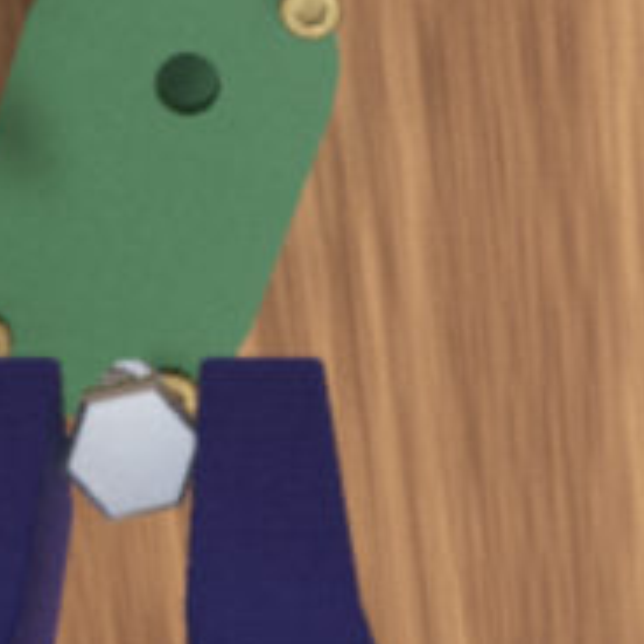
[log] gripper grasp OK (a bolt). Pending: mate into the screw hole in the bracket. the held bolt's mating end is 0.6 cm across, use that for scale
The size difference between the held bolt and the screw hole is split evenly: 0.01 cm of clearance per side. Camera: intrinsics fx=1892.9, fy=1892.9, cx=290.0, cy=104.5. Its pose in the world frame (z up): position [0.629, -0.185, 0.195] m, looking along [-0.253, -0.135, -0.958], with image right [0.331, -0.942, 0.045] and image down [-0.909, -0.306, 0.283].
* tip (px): (131, 391)
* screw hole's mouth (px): (187, 84)
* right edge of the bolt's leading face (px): (164, 393)
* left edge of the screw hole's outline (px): (154, 82)
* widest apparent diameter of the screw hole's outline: 65 px
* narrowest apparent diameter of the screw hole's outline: 62 px
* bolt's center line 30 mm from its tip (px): (133, 451)
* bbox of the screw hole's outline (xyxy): [154, 52, 220, 115]
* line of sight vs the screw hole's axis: 16°
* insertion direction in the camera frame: [-0.05, -0.28, 0.96]
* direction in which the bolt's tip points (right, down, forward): [-0.09, 0.01, 1.00]
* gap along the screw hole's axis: 19.8 mm
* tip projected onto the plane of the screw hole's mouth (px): (138, 305)
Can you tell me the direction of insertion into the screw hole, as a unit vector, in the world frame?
[0.00, 0.00, -1.00]
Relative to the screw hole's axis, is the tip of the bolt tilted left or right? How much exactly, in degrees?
left, 1°
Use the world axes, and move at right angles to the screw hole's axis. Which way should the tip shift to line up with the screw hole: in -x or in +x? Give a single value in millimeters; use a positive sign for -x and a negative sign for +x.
-22.9
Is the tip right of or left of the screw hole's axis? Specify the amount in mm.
left, 3.4 mm
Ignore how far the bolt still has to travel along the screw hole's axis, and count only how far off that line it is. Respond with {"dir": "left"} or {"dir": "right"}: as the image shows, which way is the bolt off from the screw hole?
{"dir": "left"}
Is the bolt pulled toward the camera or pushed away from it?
pushed
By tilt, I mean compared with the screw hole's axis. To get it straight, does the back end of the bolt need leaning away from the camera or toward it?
Away from the camera
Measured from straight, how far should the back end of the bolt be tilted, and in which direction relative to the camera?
17°, away from the camera
